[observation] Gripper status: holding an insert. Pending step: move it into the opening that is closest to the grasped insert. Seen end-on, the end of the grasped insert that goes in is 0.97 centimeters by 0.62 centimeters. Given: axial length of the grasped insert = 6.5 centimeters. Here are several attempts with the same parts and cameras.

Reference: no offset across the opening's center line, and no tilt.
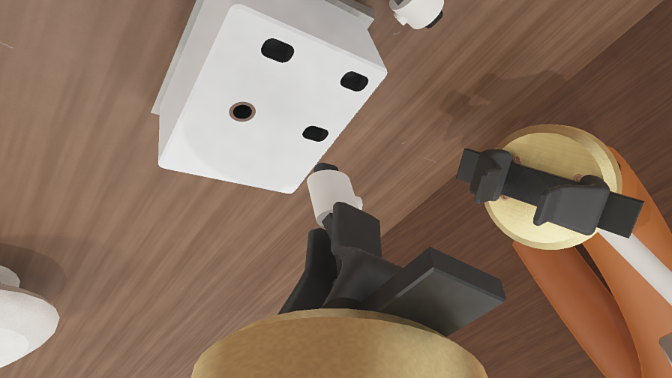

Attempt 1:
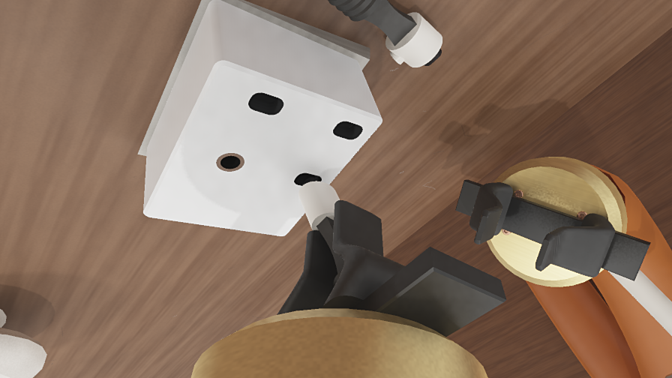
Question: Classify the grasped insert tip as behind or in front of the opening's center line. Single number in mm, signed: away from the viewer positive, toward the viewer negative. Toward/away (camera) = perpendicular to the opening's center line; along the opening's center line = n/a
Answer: 2.3
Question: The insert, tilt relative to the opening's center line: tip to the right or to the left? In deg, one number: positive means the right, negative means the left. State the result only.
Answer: -7
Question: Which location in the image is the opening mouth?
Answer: (308, 180)
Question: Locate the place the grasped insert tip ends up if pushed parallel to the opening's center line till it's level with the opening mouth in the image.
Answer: (312, 183)
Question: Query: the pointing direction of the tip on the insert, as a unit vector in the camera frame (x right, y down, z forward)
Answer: [-0.33, -0.62, 0.71]

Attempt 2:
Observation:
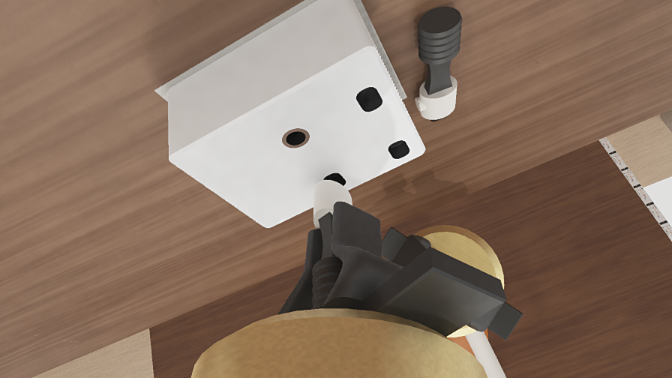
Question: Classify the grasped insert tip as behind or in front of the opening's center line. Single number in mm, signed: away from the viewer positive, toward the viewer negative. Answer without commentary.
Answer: 0.4
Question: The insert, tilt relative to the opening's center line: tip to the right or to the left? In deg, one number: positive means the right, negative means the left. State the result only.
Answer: 7
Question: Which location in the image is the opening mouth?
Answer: (334, 181)
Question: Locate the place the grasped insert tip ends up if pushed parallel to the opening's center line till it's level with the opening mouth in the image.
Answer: (331, 183)
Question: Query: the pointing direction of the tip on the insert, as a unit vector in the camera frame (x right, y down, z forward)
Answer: [-0.04, -0.56, 0.82]
